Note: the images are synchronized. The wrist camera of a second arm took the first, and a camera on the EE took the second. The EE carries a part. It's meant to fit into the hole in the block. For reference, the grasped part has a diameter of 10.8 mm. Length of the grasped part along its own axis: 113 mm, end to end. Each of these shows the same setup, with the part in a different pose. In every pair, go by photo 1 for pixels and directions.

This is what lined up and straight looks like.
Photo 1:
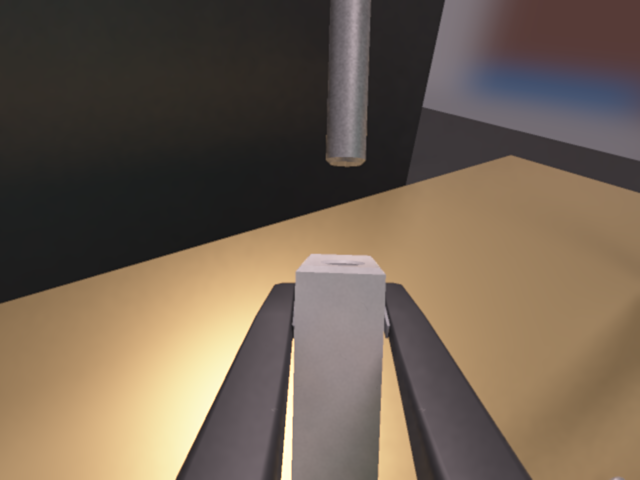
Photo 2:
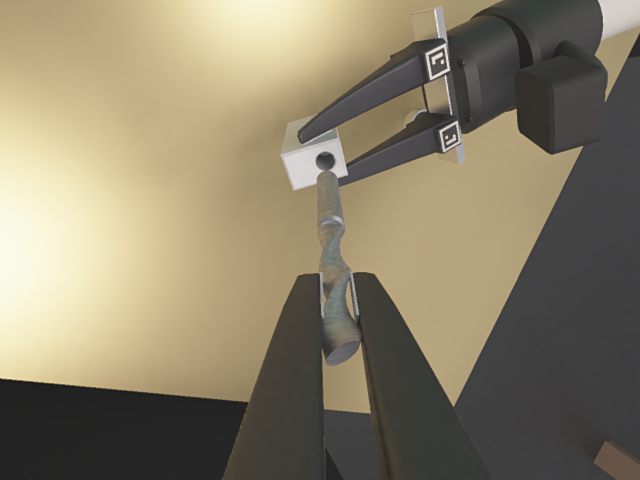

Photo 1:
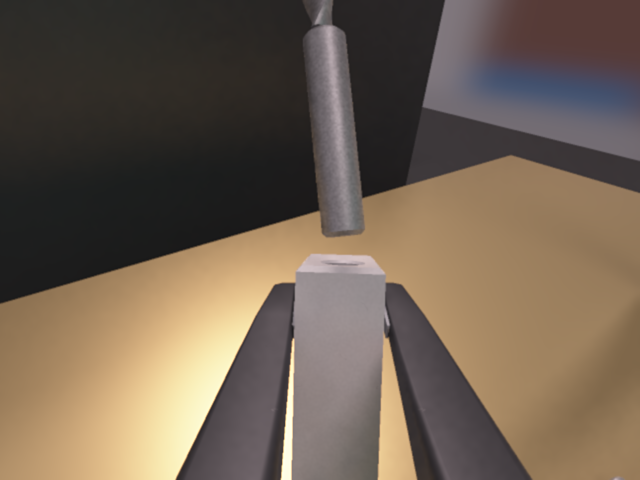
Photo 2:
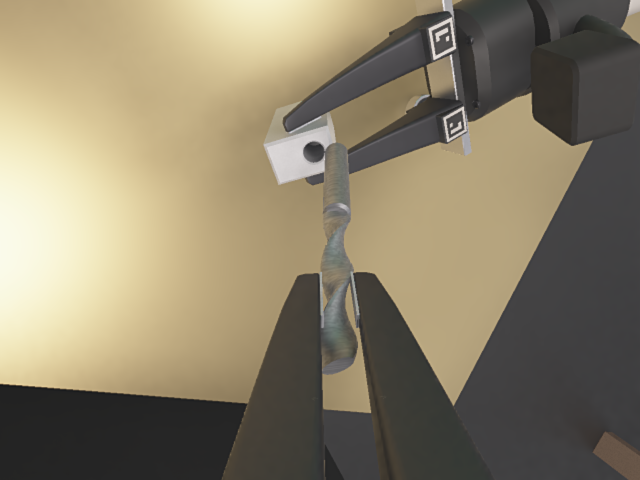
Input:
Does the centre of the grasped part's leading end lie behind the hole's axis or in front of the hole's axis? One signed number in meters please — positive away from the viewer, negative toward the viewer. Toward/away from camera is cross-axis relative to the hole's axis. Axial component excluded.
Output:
-0.0113
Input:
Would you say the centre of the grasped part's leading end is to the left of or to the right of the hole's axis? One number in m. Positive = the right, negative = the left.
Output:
0.0001
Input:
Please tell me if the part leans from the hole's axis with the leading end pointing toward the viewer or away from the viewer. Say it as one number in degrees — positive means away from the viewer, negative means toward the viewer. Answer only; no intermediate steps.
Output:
-5
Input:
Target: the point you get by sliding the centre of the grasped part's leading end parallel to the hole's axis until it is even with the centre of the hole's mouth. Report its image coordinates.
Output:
(342, 267)

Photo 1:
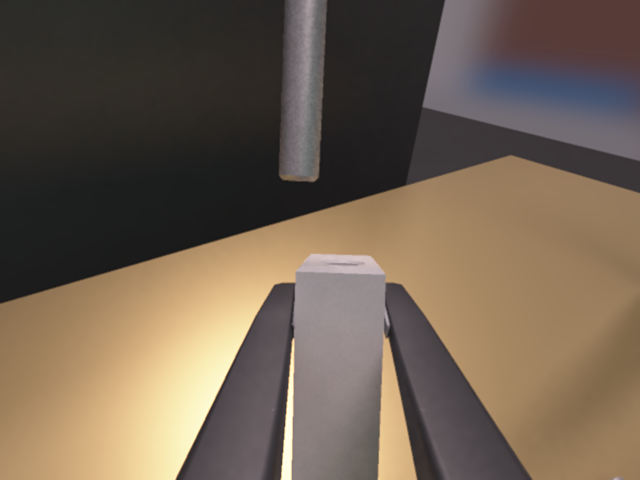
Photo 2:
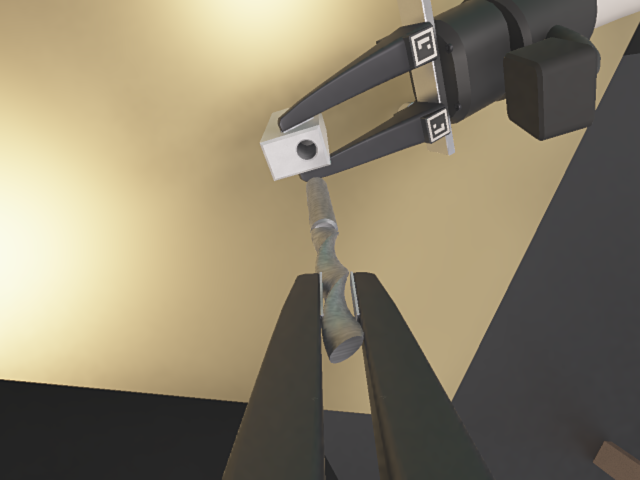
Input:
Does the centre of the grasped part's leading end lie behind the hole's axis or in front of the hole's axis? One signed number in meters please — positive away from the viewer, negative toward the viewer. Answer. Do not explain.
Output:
-0.0008
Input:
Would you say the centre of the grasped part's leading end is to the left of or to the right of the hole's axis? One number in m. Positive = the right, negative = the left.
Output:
-0.0128
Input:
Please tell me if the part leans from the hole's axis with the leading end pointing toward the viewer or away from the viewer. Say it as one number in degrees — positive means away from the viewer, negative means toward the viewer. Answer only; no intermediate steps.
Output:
4
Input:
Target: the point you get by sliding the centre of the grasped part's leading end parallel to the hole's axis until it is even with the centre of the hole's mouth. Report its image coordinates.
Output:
(296, 261)

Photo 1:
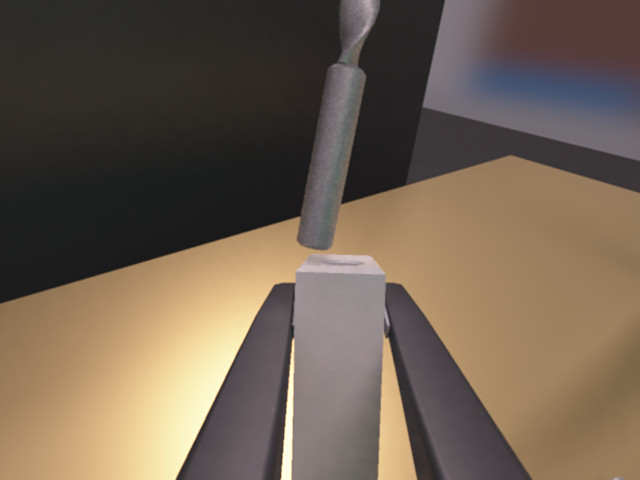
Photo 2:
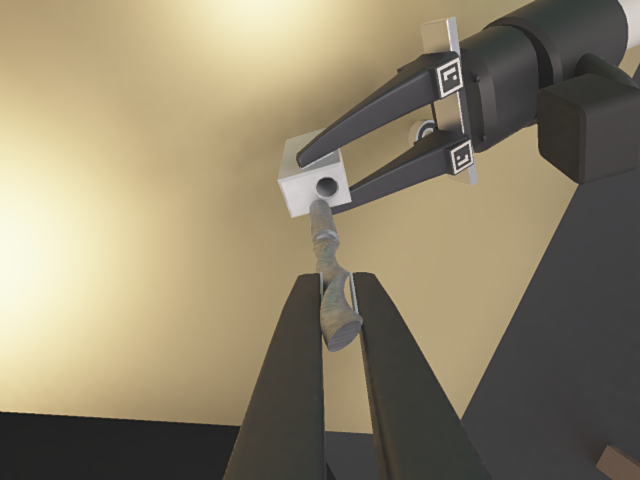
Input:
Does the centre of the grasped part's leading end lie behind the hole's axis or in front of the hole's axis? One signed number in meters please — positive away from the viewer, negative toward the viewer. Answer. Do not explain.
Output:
0.0067
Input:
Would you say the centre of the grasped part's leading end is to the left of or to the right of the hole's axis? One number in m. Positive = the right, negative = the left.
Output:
-0.0085
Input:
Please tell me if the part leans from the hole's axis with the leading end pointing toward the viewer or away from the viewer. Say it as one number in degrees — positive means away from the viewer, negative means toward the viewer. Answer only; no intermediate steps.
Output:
5
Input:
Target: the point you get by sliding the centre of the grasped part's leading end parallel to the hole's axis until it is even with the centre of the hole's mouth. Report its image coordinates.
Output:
(313, 259)

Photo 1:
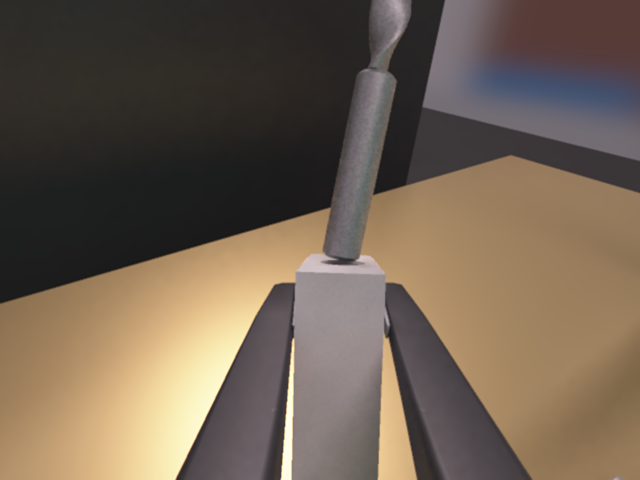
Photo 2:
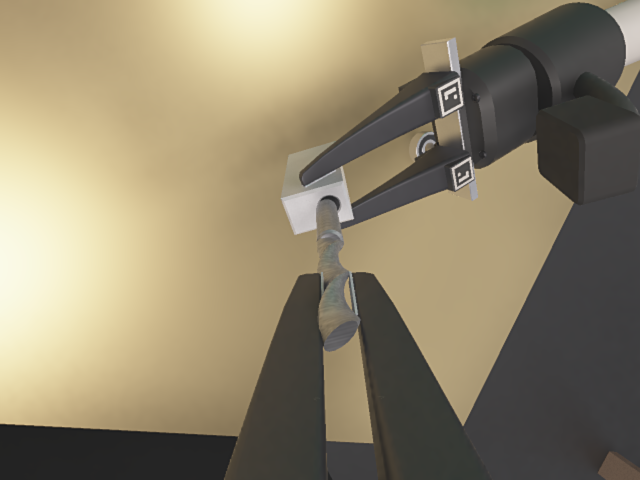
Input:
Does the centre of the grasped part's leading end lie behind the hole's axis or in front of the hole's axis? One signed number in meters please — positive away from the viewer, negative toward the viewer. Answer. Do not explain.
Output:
0.0019
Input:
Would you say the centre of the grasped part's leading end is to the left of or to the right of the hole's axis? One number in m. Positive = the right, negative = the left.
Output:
-0.0007
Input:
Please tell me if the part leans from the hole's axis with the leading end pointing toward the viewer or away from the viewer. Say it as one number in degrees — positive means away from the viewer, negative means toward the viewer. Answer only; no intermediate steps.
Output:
3
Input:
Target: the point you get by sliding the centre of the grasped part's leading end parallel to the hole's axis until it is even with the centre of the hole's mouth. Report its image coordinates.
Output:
(340, 261)
